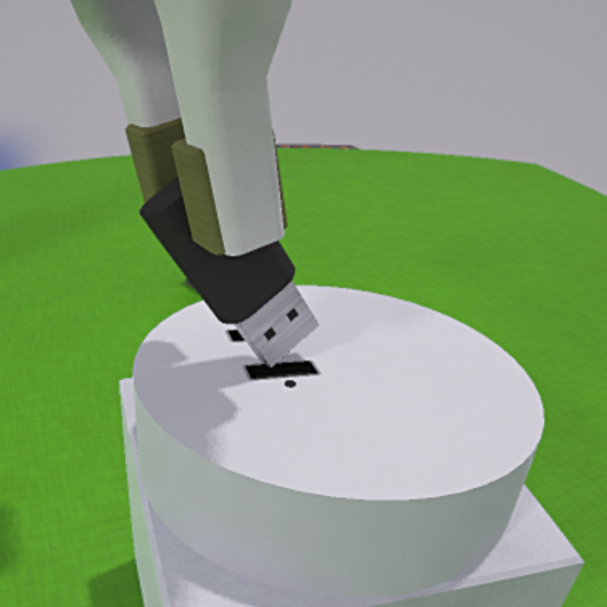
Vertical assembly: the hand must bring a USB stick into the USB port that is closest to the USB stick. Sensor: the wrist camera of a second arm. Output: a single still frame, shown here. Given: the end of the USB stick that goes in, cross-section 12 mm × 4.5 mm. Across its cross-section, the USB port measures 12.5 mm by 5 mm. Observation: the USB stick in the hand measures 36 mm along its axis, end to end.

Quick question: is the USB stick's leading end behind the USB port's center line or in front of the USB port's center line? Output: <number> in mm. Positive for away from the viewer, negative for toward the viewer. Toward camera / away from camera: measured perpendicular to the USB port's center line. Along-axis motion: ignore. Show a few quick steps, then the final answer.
Leading end at [289, 343], USB port at [281, 369]
Gap along the axis ≈ 3.7 mm
Pushed straight in, it lands at [288, 360]
Its miss has a component of 9.5 px away from the viewer
Scale that way ≈ 2.65 px/mm
Offset = 9.5 / 2.65 = 3.6 mm
Final answer: 3.6

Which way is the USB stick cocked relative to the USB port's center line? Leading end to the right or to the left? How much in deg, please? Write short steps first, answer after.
Leading end at [289, 343]
10 mm back along its center line: [263, 303]
If it were straight, that would be at [294, 292]
The difference has a component of 30.1 px to the left
At about 5.81 px/mm, that's 30.1 / 5.81 = 5.2 mm
Its top leans asin(5.2 / 10) = 31° that way, so its leading end points to the right
Final answer: right, 31°

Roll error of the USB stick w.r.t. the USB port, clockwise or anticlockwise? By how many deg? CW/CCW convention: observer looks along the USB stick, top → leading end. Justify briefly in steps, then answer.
Across its leading end, its midline runs from [265, 364] to [313, 322]
Matched to the USB port, that would run from [261, 360] to [317, 325]
So it's rolled about 16° anticlockwise
Final answer: anticlockwise, 16°

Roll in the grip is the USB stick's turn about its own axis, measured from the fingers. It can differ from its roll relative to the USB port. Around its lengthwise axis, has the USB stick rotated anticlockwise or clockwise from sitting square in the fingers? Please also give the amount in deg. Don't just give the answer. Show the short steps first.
Across its leading end, its midline runs from [265, 364] to [313, 322]
Square in the fingers, that would run from [264, 364] to [314, 322]
So it's rolled about 2° anticlockwise
Final answer: anticlockwise, 2°

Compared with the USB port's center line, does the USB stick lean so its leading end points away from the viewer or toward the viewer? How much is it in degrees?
away, 13°

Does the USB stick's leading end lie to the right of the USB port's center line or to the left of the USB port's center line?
right

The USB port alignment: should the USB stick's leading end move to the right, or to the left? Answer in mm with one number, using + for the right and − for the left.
-1.0

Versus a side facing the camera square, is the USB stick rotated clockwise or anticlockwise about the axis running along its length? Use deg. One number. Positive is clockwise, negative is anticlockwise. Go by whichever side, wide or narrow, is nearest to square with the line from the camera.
-15
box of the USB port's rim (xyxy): [244, 360, 318, 379]
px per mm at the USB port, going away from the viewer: 2.7
